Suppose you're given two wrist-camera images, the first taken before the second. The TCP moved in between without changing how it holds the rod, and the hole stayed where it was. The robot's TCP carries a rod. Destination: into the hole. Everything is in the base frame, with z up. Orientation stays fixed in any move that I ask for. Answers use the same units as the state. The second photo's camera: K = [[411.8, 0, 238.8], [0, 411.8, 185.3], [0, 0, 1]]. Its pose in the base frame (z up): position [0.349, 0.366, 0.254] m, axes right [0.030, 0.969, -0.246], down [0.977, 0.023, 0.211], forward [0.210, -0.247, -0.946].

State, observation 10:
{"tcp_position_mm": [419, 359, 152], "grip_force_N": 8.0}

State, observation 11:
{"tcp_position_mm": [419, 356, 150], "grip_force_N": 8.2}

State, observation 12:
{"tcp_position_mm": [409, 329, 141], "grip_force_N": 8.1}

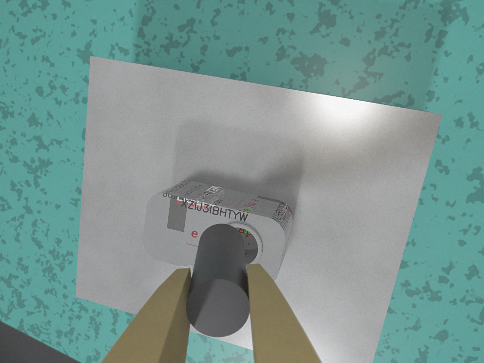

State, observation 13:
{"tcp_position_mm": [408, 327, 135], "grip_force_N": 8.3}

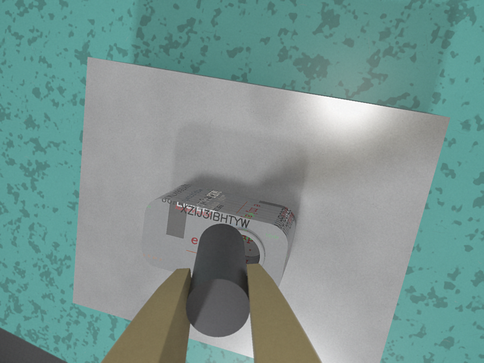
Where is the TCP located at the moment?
[408, 327, 135]

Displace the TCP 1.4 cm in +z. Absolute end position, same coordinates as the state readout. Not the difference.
[408, 327, 149]

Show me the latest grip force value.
8.3 N

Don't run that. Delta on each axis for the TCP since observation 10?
[-11, -32, -17]
